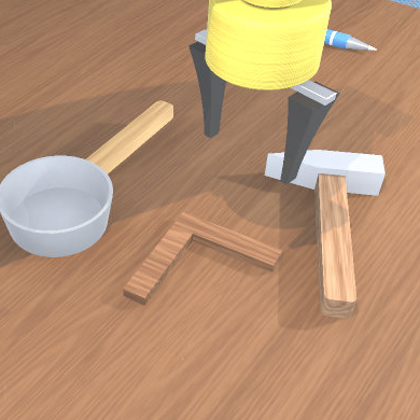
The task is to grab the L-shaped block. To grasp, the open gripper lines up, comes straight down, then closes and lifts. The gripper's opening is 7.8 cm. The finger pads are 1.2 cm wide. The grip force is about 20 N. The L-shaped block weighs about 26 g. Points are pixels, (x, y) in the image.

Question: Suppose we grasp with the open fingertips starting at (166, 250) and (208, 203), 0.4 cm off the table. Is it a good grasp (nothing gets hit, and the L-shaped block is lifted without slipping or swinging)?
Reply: No.
